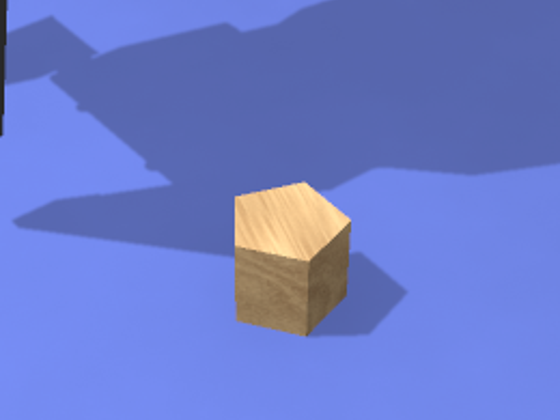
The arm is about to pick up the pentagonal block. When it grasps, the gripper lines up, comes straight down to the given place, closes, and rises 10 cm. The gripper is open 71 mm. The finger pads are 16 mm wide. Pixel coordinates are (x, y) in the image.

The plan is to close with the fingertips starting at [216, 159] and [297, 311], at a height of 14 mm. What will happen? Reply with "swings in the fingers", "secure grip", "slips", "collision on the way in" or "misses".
secure grip
